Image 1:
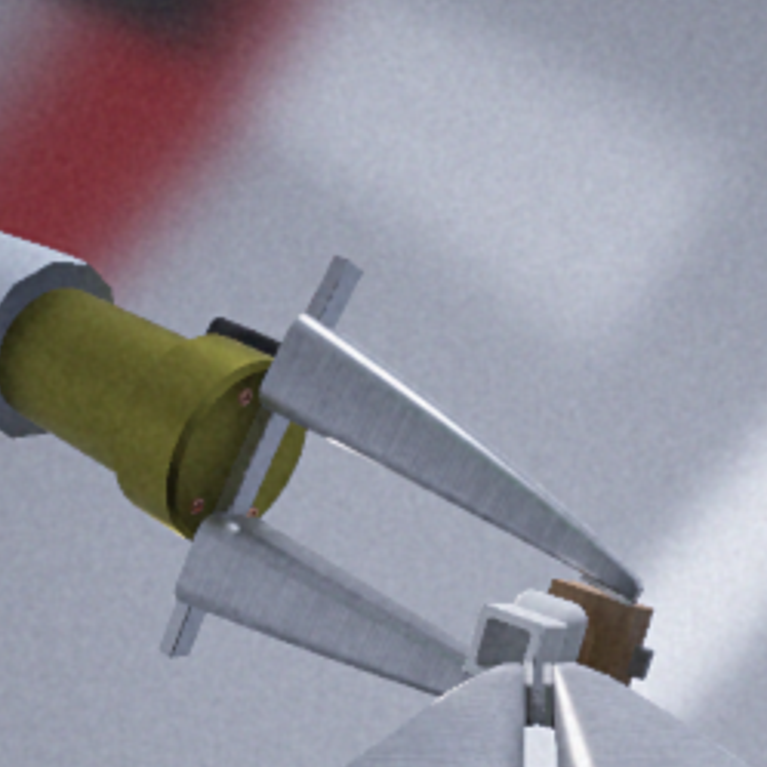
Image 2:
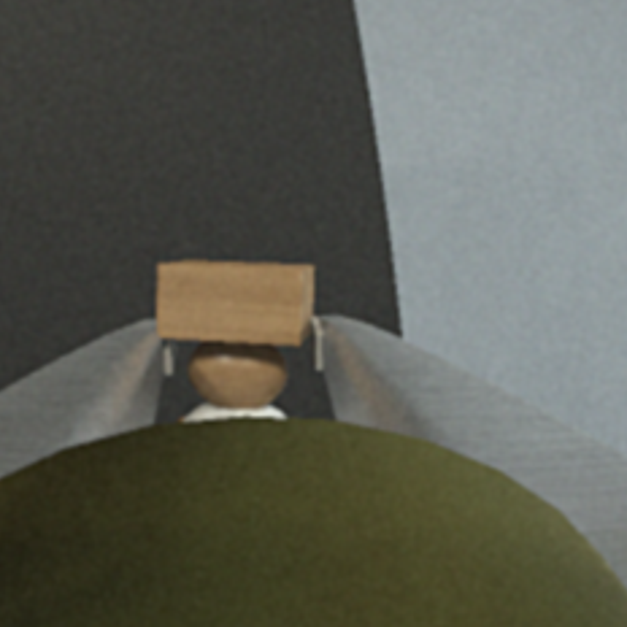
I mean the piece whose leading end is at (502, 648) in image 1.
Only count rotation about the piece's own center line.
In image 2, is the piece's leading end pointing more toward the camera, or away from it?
Away
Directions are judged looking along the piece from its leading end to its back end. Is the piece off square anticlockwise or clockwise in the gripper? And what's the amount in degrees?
Anticlockwise, 10.5°
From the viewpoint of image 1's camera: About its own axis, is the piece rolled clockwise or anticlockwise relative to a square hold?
Anticlockwise
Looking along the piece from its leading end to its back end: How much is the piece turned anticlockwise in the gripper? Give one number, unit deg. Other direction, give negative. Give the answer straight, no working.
+10.5
